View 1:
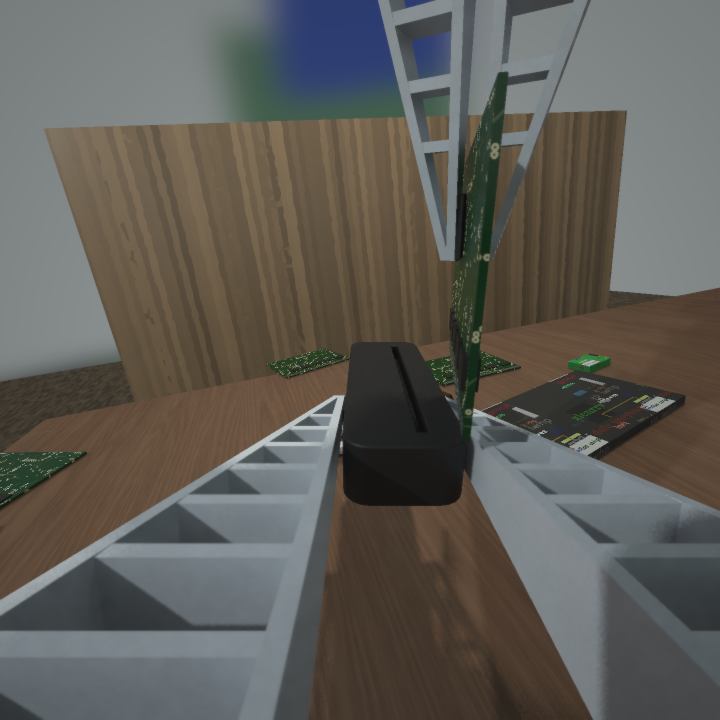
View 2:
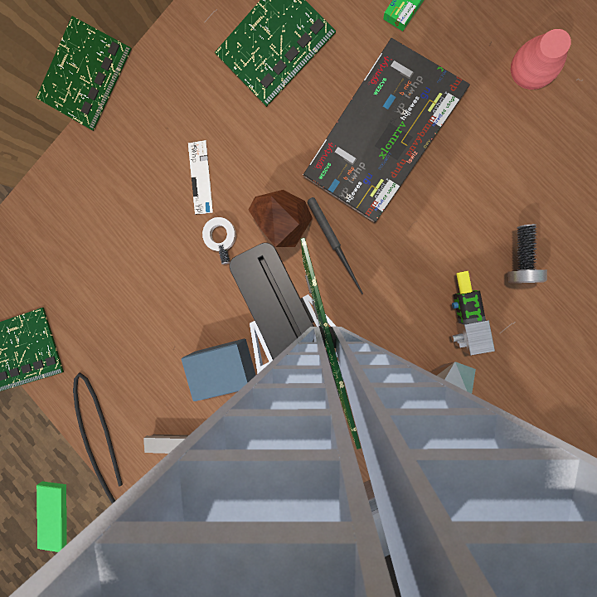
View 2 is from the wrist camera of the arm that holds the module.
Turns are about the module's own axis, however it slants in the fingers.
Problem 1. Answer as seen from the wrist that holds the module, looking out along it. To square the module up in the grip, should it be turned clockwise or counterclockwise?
clockwise
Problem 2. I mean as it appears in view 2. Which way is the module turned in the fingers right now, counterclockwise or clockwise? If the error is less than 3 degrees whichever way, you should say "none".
counterclockwise
